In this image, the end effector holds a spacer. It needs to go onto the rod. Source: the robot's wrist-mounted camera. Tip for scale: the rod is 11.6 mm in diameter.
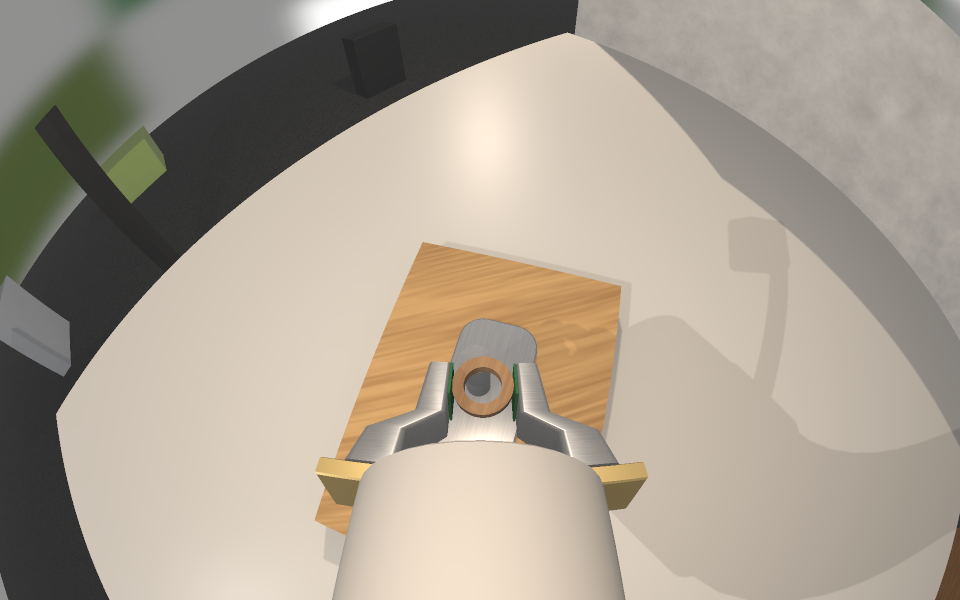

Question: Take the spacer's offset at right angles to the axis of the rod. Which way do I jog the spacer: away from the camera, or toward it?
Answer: away
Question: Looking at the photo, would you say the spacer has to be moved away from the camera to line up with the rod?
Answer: Yes
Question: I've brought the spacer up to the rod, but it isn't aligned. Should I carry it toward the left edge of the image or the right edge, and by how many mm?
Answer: The left edge, 1.8 mm
